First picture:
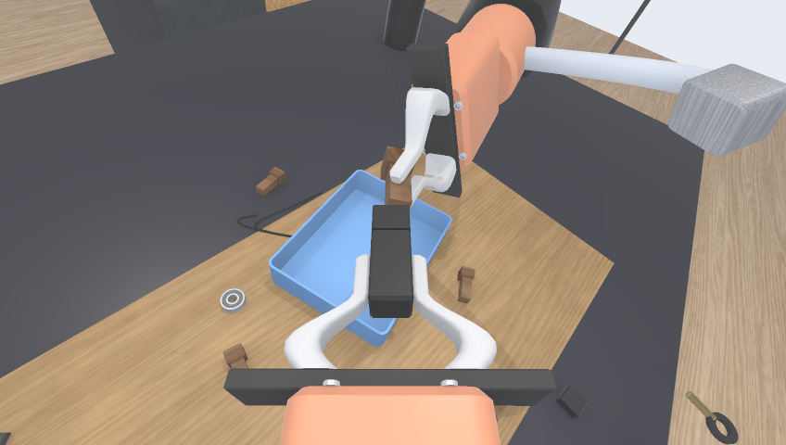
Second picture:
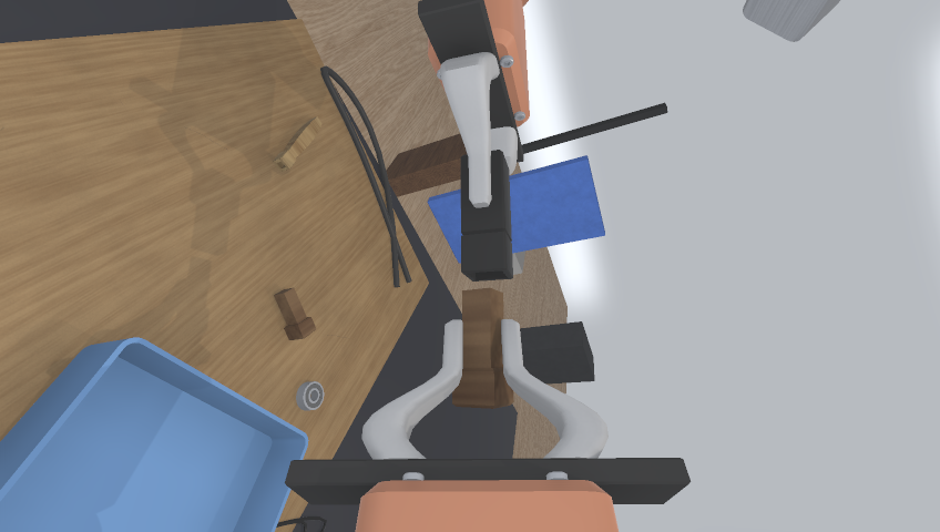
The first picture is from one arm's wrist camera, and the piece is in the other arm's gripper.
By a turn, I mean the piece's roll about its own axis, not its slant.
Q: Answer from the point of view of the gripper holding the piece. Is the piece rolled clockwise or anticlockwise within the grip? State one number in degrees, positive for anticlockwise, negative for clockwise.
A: 27
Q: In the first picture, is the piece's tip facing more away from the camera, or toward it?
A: Toward
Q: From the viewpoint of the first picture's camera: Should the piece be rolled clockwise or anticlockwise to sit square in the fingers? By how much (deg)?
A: 27° anticlockwise
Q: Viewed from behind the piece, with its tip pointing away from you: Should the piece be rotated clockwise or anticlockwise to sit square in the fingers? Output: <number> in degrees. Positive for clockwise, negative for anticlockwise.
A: 27
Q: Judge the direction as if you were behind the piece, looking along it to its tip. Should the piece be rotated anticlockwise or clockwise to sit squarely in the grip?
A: Clockwise
